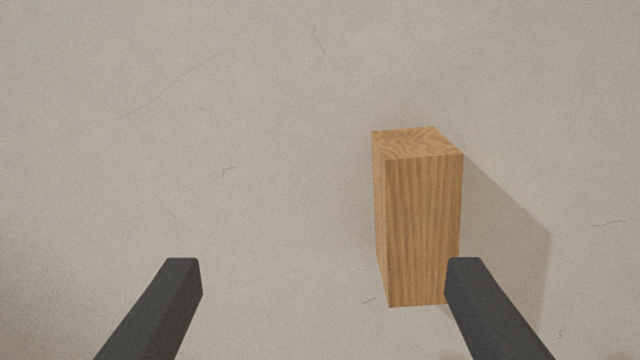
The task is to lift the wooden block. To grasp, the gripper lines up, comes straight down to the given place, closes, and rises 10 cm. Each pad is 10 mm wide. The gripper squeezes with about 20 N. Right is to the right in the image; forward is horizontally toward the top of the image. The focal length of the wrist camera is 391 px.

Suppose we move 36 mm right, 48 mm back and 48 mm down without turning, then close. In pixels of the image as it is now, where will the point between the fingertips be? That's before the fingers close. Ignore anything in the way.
(405, 303)

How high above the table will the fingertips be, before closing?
20 mm

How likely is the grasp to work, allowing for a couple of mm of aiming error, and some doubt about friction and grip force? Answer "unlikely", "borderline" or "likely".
unlikely

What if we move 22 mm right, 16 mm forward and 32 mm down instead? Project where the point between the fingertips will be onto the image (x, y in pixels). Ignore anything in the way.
(390, 179)

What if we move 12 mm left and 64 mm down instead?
(295, 186)

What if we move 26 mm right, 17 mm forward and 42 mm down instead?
(395, 165)
